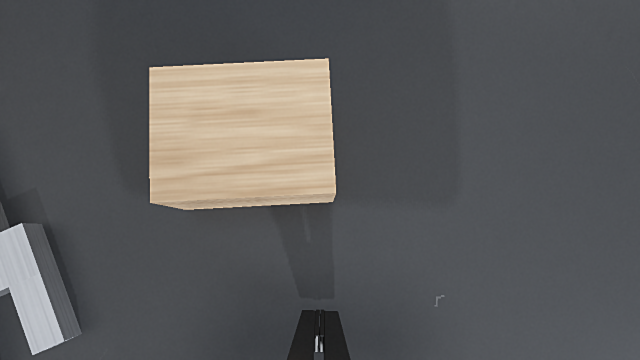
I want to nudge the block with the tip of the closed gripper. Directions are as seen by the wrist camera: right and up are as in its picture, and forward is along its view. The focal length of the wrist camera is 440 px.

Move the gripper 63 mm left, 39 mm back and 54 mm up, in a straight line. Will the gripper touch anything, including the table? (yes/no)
no

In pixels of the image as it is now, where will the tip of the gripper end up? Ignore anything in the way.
[121, 185]

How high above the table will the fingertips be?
54 mm

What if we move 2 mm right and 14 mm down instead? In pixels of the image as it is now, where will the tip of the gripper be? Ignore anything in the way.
[325, 351]

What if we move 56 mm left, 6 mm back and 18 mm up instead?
[176, 274]
